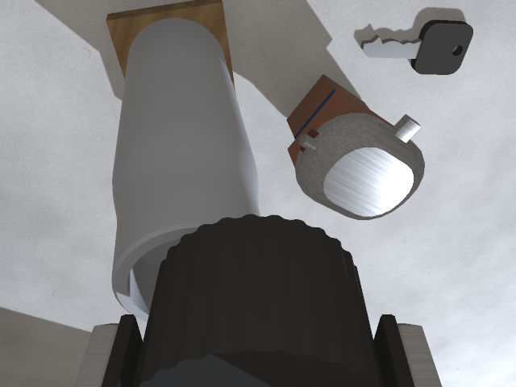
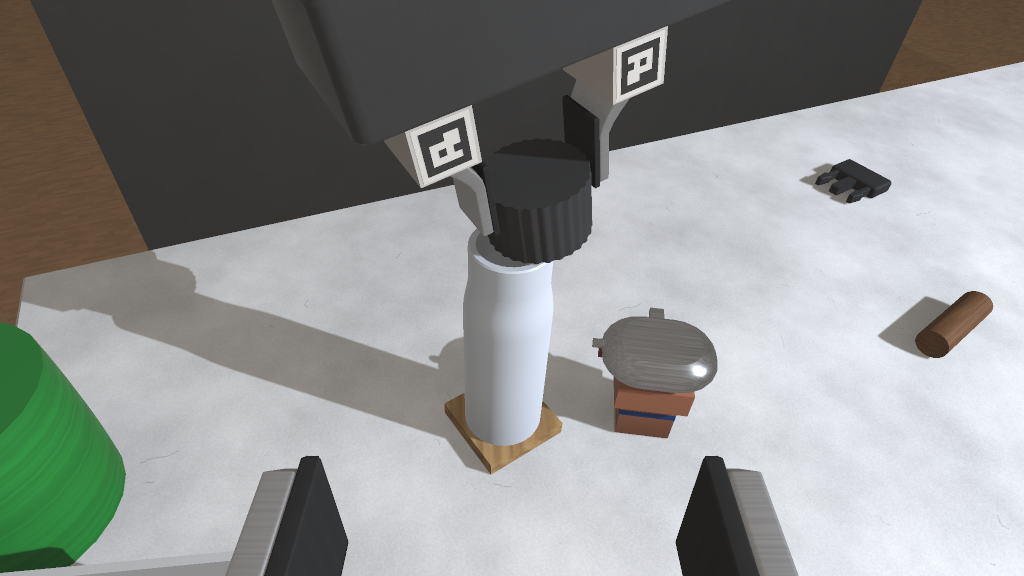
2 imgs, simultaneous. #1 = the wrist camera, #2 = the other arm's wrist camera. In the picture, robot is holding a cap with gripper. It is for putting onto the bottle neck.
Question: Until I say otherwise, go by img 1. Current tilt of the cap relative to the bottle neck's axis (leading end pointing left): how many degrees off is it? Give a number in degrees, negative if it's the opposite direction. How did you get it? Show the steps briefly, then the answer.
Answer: Leading end at [258, 287]
10 mm back along its center line: [258, 340]
If it were straight, that would be at [269, 339]
The difference has a component of 11.3 px left
At about 6.55 px/mm, that's 11.3 / 6.55 = 1.7 mm
Its tail end leans asin(1.7 / 10) = 10° that way, so its leading end points right
So: -10
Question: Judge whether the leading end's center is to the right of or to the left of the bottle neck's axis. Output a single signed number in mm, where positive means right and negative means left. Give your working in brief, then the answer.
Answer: Leading end at [258, 287], bottle neck at [195, 283]
Gap along the axis ≈ 3.1 mm
Pushed straight on, it lands at [255, 273]
Its miss has a component of 60.4 px right
Scale that way ≈ 5.78 px/mm
Offset = 60.4 / 5.78 = 10.4 mm
So: 10.4
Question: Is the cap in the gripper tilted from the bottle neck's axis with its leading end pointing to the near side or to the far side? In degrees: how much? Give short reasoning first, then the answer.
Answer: Leading end at [258, 287]
10 mm back along its center line: [258, 340]
If it were straight, that would be at [269, 339]
The difference has a component of 0.4 px to the near side
At about 3.61 px/mm, that's 0.4 / 3.61 = 0.1 mm
Its tail end leans asin(0.1 / 10) = 1° that way, so its leading end points to the far side
So: far side, 1°
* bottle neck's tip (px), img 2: [511, 243]
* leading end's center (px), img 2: [539, 226]
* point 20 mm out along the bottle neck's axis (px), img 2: [514, 190]
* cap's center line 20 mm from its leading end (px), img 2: [534, 176]
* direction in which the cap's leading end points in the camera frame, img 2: [0.11, 0.67, 0.74]
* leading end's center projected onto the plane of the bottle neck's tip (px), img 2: [538, 233]
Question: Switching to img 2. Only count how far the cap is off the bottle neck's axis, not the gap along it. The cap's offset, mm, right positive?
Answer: 8.5 mm
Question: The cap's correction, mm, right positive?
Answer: -8.5 mm
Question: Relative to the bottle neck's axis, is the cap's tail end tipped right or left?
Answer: left
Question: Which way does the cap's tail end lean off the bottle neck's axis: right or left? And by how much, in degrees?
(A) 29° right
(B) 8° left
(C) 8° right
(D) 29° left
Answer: B
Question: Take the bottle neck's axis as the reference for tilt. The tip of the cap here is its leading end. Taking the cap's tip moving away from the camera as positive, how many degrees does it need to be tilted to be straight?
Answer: -5°
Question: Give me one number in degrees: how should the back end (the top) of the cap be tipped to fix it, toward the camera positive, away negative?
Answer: -5°
